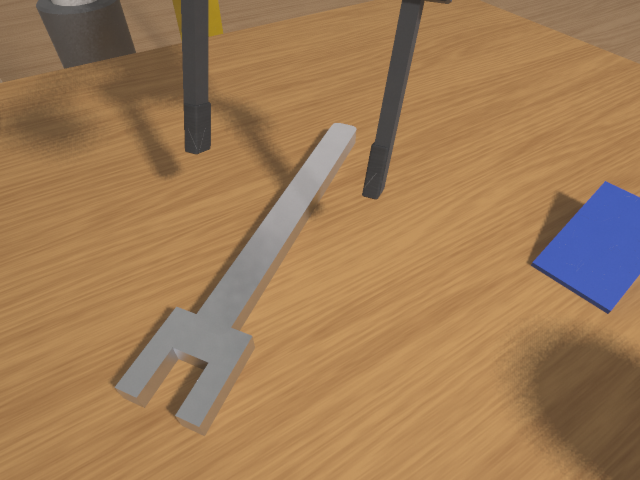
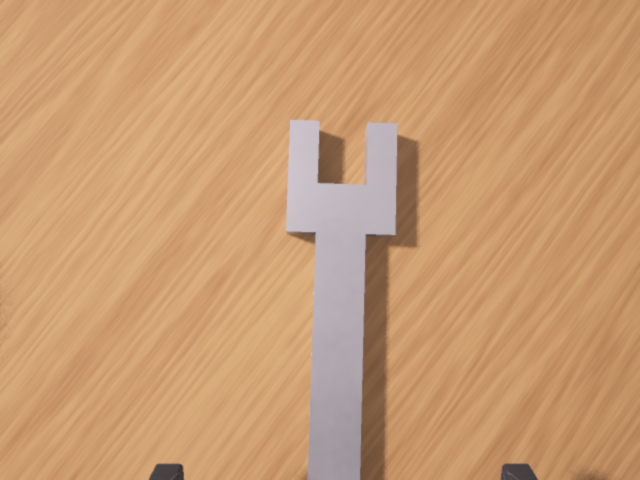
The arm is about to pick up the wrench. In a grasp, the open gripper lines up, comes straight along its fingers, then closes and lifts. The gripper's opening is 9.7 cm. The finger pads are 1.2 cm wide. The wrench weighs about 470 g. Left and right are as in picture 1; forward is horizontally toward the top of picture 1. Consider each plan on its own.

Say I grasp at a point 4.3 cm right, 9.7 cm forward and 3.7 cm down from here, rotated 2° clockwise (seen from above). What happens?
It swings in the fingers, since they grip too far from its center of mass.

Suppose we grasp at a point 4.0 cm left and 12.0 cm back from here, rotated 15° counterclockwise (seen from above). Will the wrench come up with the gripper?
No

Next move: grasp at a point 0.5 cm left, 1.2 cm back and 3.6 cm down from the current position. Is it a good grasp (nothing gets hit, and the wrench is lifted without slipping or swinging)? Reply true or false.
true

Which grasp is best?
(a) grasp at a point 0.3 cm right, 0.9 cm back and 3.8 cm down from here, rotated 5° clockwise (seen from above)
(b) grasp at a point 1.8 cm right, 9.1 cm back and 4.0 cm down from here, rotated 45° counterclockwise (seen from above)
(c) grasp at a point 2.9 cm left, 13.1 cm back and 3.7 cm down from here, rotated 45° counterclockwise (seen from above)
(a)
